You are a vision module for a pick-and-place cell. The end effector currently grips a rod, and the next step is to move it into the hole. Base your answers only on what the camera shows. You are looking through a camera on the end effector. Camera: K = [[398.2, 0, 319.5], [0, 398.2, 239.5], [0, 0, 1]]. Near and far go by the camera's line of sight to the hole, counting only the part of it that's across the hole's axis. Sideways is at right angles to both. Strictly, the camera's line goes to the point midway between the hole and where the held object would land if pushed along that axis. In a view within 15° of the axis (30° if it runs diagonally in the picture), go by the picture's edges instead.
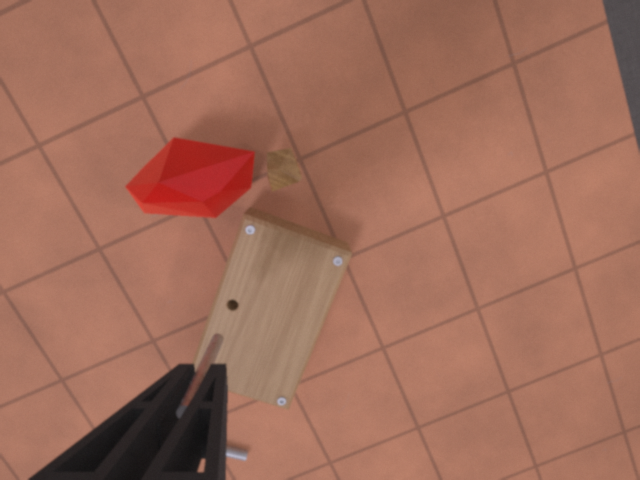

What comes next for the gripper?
Tilt the rod's back end 2° further from the camera, pivoting on its tip. Then slide it straight in.
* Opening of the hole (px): (232, 305)
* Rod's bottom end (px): (217, 338)
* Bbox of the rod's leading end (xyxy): [211, 333, 223, 344]
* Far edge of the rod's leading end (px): (215, 343)
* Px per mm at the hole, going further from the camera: 2.0
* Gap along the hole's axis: 35.1 mm
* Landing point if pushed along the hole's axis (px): (233, 304)
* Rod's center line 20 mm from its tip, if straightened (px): (205, 366)
